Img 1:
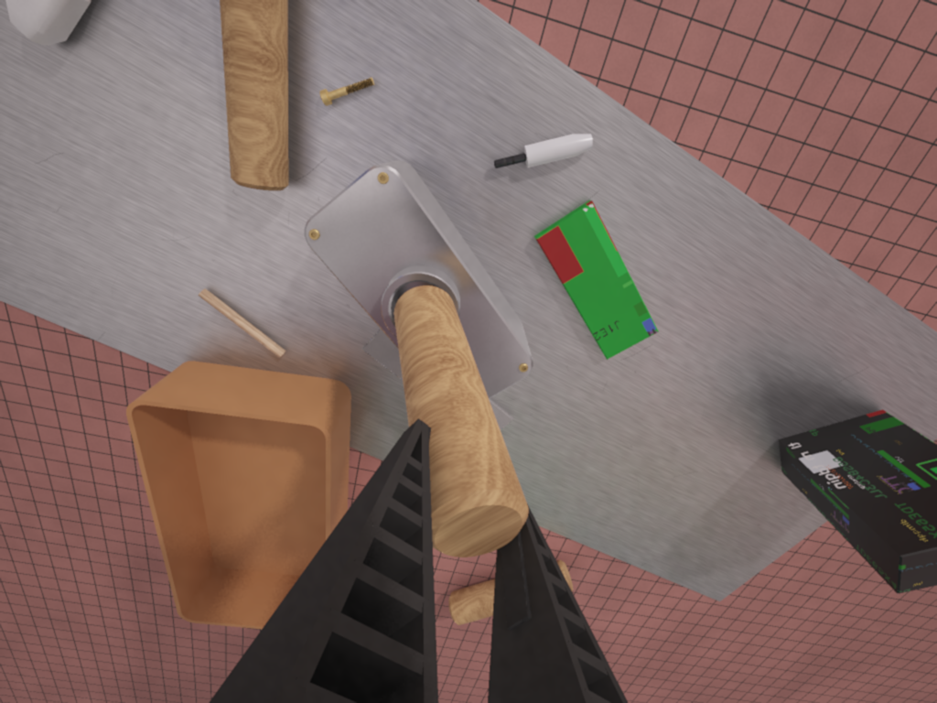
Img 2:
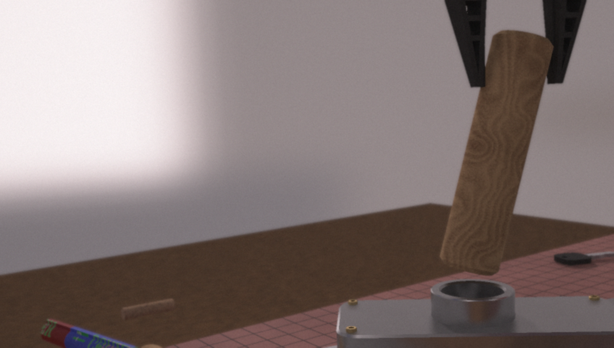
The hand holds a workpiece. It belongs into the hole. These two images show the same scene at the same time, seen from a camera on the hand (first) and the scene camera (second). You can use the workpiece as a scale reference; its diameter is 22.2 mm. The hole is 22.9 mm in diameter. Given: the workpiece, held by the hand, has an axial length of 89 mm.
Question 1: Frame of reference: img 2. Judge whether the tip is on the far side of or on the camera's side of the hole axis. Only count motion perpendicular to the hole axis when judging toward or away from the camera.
Far side

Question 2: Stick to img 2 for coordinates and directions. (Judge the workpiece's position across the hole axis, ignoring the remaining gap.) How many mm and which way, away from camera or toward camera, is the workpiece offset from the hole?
3.4 mm away from the camera.

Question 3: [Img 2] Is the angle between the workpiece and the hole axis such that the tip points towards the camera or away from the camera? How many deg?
Towards, 6 degrees

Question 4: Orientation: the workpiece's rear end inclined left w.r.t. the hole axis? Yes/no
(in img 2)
No

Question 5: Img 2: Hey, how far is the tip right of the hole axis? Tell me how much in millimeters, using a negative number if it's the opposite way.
-1.5
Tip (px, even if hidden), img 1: (424, 310)
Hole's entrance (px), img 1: (420, 310)
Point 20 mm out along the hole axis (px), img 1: (414, 331)
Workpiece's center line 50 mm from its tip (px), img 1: (446, 402)
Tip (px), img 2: (467, 268)
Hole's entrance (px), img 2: (472, 289)
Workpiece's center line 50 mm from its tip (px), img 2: (499, 139)
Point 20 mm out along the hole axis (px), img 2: (471, 236)
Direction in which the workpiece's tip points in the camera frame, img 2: [-0.22, 0.97, 0.05]
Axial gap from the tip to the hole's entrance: 6.8 mm
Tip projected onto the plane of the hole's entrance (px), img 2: (468, 286)
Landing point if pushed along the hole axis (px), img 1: (425, 303)
